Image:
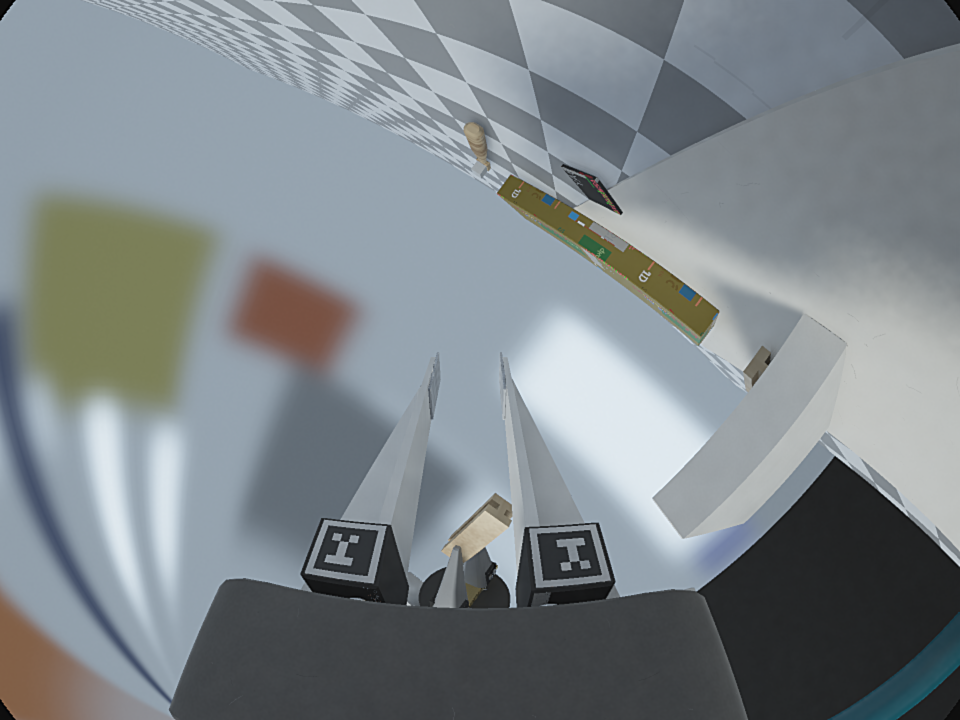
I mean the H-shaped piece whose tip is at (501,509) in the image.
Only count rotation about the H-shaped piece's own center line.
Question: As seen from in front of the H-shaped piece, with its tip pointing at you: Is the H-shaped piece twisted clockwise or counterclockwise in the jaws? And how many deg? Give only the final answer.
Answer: 8° counterclockwise
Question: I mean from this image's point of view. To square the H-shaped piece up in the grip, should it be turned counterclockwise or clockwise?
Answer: clockwise
